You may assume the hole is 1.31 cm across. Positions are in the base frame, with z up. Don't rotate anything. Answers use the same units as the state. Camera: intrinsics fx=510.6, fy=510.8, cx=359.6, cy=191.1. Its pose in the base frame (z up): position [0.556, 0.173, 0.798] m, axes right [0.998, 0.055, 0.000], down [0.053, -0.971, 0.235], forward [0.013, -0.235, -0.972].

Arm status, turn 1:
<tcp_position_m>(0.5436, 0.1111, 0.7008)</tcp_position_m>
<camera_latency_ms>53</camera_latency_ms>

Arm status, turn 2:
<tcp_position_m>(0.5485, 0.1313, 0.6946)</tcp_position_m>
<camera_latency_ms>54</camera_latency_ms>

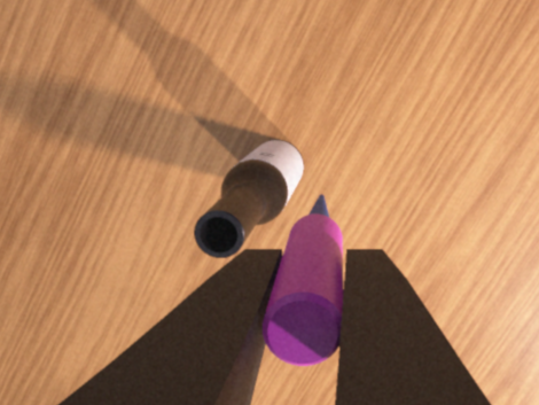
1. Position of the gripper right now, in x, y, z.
(0.5485, 0.1313, 0.6946)
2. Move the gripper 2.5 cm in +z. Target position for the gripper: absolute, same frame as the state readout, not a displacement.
(0.5485, 0.1313, 0.7196)
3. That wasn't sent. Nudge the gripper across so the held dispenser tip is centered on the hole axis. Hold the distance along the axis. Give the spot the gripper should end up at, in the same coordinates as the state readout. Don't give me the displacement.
(0.5133, 0.1146, 0.6946)
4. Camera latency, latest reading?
54 ms
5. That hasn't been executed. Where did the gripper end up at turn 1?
(0.5436, 0.1111, 0.7008)
